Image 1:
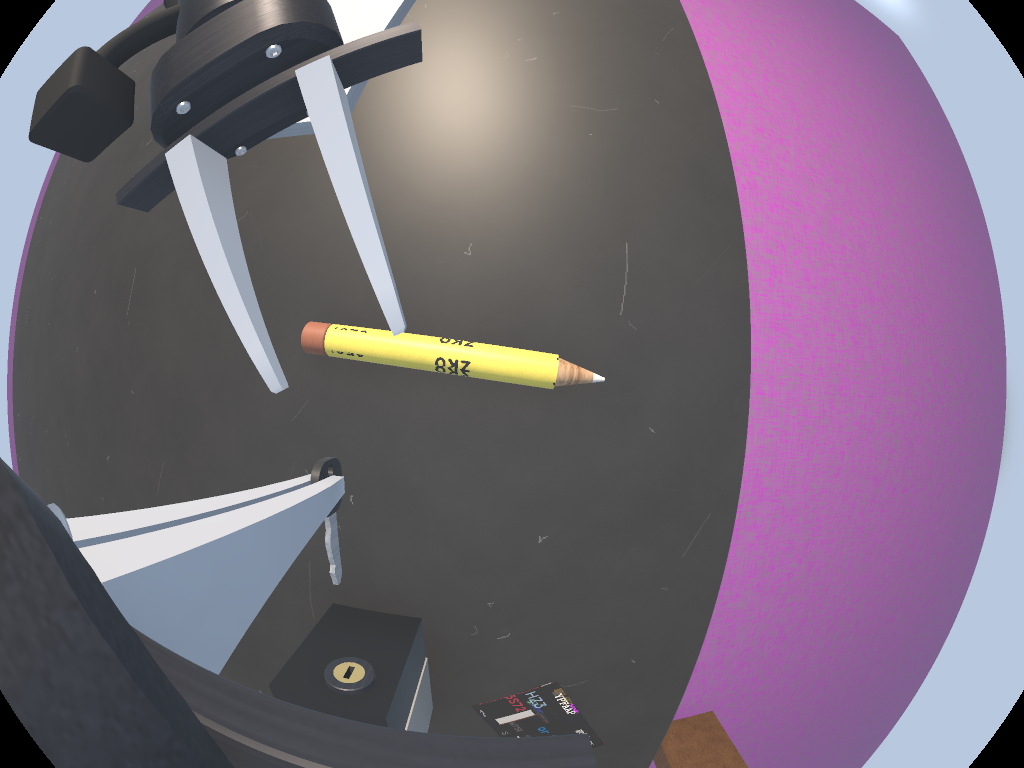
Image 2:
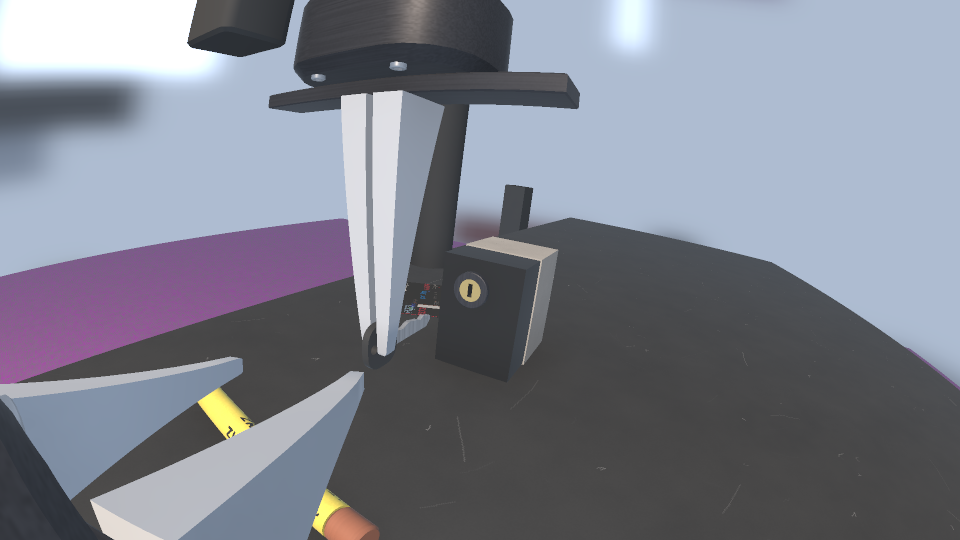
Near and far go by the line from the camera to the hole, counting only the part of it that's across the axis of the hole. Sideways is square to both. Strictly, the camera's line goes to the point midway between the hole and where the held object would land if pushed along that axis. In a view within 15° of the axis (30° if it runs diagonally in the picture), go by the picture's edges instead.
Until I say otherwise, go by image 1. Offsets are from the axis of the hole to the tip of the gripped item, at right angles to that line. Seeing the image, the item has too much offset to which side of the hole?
The right
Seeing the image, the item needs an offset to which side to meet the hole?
The left
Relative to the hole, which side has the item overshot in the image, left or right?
Right
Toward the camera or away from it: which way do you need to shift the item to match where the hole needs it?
Toward
